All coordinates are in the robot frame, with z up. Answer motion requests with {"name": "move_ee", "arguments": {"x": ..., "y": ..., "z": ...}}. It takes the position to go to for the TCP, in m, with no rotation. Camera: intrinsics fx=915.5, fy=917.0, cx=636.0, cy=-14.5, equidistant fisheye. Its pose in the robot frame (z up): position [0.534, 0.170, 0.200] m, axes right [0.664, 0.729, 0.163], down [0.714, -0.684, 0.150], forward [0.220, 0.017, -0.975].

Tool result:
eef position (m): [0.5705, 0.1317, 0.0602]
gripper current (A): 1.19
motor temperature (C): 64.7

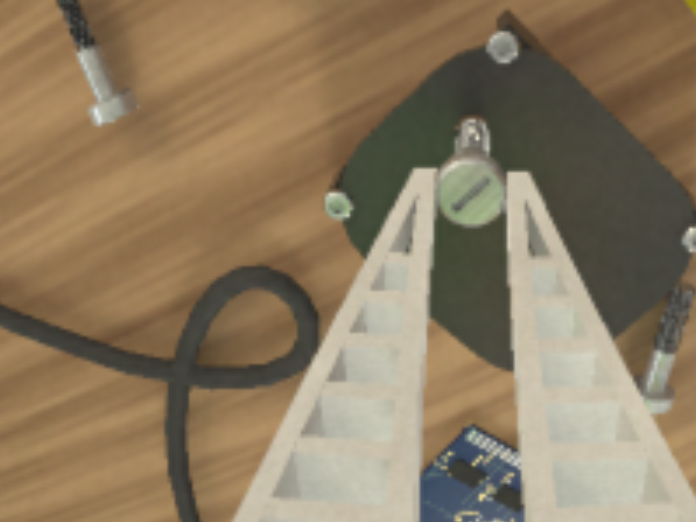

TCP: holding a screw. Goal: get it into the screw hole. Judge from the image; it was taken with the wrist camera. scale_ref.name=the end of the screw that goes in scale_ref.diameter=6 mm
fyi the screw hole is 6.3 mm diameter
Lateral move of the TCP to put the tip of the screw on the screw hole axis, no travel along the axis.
{"name": "move_ee", "arguments": {"x": 0.5704, "y": 0.1316, "z": 0.0602}}

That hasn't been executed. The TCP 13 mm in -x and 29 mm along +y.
{"name": "move_ee", "arguments": {"x": 0.5575, "y": 0.1607, "z": 0.0602}}
